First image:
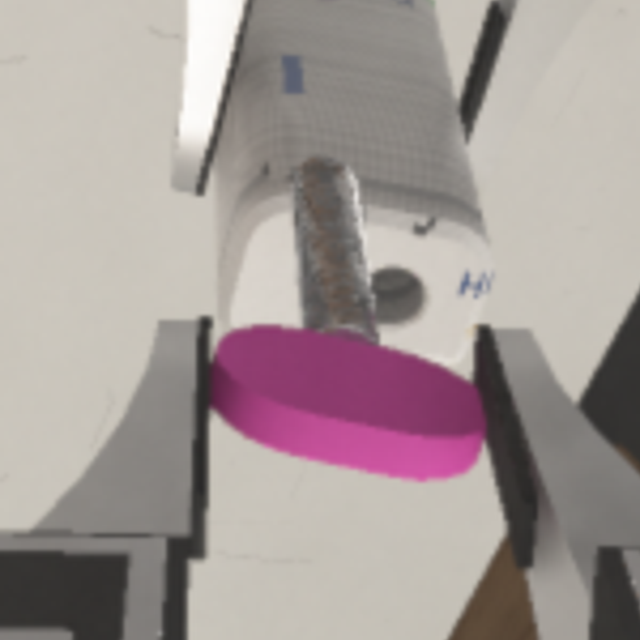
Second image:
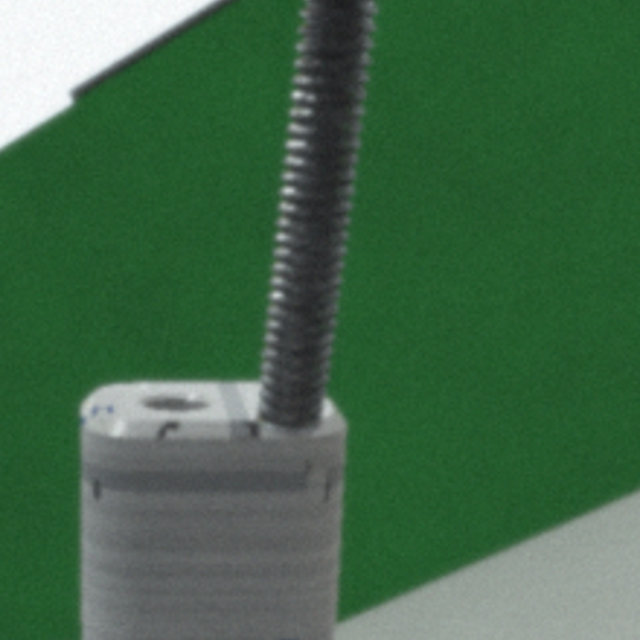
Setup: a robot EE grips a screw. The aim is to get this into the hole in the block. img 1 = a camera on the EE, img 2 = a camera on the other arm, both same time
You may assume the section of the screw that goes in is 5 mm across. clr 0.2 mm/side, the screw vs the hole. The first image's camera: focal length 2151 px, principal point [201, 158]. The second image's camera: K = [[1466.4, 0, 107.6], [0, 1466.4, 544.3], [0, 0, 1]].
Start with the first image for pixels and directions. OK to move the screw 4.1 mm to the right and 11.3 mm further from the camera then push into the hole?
No. Swing the screw's back end 10.2° further from the camera, pivoting on its leading end. Then make that move, and guide it straight in.
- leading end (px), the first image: [323, 185]
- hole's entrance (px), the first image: [391, 298]
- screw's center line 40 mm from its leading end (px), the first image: [350, 424]
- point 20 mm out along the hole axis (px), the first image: [413, 456]
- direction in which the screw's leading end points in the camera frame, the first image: [0.01, -0.33, 0.94]
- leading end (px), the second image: [288, 423]
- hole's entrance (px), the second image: [176, 402]
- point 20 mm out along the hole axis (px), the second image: [180, 140]
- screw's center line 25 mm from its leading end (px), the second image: [332, 70]
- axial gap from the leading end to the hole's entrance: 0.5 mm
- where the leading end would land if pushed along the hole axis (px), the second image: [288, 430]
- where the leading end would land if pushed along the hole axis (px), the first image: [322, 181]
